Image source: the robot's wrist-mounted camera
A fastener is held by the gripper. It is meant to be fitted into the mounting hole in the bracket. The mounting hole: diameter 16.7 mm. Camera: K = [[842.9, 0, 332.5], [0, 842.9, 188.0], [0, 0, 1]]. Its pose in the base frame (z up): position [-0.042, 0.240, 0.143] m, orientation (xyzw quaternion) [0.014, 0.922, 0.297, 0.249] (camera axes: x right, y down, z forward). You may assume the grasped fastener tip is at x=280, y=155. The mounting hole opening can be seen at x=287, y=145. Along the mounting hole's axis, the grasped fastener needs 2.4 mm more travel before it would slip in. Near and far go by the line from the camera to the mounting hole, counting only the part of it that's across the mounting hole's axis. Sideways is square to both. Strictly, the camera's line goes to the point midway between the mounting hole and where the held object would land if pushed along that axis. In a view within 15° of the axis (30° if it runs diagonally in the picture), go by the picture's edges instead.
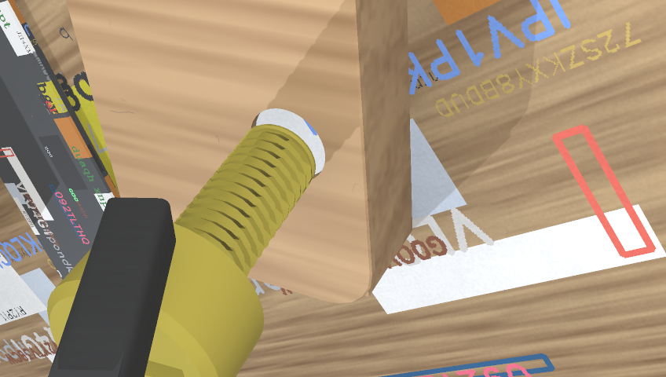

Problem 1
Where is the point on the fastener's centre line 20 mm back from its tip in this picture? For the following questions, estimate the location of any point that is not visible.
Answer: x=232, y=220
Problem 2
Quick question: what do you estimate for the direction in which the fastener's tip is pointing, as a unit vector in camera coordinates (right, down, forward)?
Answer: [0.39, -0.60, 0.70]
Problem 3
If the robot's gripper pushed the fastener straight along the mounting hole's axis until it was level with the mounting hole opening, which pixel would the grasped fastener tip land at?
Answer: x=286, y=149
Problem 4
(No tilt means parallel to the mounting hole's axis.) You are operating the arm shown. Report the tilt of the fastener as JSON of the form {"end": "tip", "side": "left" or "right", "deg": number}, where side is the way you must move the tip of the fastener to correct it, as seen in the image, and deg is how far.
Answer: {"end": "tip", "side": "right", "deg": 5}
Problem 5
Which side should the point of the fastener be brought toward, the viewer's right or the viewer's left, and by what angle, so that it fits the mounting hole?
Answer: The viewer's right, 5°
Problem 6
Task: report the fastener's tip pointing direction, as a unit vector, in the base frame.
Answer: [0.06, -0.05, -1.00]
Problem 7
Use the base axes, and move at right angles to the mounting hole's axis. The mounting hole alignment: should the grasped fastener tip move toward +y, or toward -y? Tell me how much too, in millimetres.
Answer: -y, 0.8 mm
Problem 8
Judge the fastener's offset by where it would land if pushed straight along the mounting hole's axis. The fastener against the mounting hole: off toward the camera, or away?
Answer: away
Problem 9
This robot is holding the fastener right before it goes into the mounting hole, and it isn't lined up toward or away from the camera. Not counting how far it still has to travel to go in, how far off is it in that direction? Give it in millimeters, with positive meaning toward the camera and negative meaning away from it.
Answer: -0.8 mm
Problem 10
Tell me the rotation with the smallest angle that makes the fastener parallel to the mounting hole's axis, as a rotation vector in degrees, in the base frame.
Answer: [3, 3, 0]
